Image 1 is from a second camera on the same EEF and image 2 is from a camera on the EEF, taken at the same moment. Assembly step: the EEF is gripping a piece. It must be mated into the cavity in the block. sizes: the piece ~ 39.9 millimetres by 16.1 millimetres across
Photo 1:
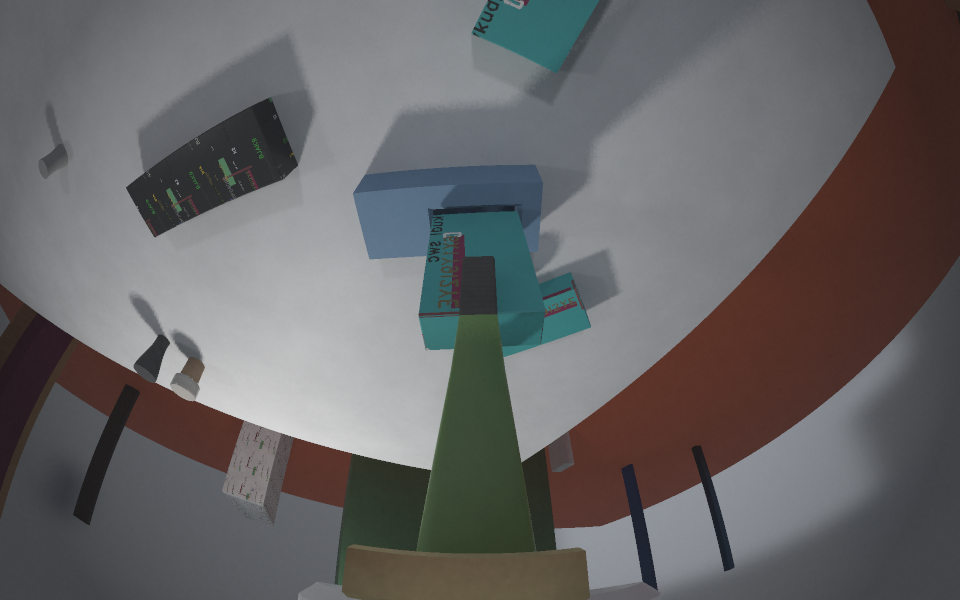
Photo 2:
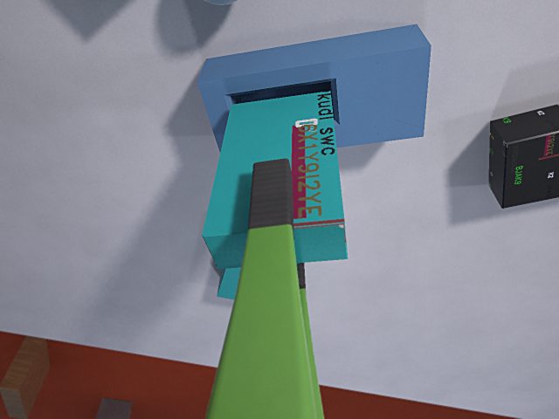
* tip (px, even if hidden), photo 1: (476, 227)
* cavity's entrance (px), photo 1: (475, 224)
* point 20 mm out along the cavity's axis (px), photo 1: (476, 247)
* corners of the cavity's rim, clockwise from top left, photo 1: (432, 211), (518, 207), (517, 238), (436, 241)
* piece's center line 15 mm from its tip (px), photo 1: (477, 243)
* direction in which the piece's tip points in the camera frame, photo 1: [-0.04, -0.65, 0.76]
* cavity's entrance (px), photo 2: (283, 110)
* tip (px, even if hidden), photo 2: (283, 114)
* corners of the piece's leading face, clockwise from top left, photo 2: (232, 104), (329, 91), (332, 124), (241, 135)
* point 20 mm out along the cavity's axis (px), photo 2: (282, 136)
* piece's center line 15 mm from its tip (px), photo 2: (282, 136)
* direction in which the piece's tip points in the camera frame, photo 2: [0.03, -0.71, 0.70]
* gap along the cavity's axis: 3.0 mm
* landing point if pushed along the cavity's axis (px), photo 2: (283, 111)
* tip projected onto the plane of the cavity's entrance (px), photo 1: (475, 224)

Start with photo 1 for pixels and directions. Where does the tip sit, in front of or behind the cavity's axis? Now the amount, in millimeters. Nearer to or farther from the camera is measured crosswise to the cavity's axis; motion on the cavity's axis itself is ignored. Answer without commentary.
0.3 mm in front

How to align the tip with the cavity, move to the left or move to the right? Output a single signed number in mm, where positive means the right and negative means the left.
0.0

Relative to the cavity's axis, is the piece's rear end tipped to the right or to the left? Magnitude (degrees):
1.0° right

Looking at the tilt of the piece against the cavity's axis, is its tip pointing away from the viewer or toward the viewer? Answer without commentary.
away

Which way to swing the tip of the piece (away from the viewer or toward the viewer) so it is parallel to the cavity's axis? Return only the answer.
toward
